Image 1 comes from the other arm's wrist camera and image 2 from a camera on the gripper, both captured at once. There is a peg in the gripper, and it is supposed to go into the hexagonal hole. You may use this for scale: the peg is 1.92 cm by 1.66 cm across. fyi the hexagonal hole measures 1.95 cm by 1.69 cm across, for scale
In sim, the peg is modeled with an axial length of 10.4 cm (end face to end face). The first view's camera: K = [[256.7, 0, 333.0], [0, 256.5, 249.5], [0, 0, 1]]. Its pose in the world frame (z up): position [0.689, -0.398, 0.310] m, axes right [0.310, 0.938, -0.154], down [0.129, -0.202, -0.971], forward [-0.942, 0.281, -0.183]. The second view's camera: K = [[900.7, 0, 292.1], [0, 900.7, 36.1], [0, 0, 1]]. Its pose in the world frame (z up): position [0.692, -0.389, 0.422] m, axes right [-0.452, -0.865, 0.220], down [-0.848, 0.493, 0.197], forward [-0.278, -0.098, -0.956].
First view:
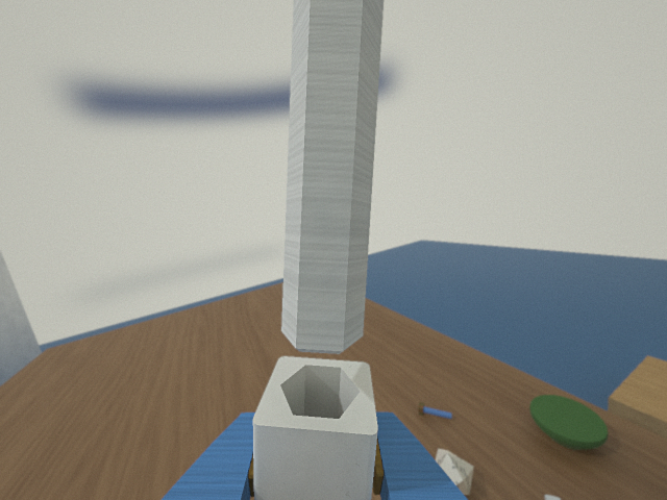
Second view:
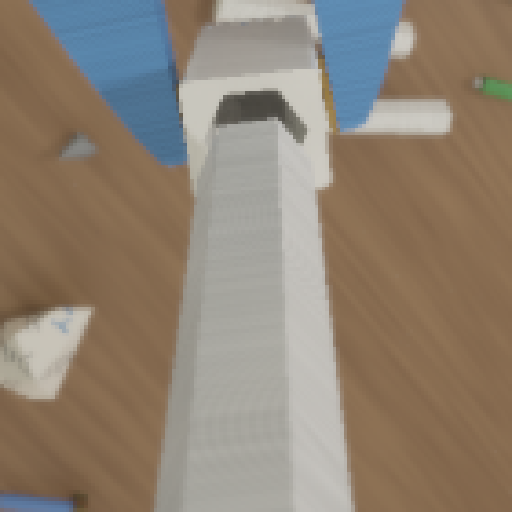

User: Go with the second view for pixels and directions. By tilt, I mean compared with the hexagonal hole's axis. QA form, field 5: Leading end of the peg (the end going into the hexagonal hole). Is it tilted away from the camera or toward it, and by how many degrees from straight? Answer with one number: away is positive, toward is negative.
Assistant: -7°
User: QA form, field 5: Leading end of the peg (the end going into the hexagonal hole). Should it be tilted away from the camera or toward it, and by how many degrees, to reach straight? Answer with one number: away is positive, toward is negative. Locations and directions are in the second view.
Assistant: 7°
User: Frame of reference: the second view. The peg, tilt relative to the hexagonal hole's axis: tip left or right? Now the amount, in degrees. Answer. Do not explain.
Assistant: left, 1°
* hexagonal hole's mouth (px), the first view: (320, 388)
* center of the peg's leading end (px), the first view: (321, 338)
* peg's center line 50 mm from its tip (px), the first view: (332, 118)
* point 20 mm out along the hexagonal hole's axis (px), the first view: (323, 311)
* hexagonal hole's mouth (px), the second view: (255, 135)
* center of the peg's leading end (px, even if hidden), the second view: (255, 163)
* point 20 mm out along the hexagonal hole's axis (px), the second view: (253, 176)
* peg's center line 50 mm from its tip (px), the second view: (253, 362)
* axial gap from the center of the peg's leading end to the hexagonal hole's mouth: 13.0 mm
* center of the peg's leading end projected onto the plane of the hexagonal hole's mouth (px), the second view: (256, 137)
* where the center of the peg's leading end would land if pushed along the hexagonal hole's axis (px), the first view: (319, 387)
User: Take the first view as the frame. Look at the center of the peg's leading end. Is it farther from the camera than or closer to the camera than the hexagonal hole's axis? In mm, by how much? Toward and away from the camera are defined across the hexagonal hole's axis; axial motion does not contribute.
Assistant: farther, 0.4 mm
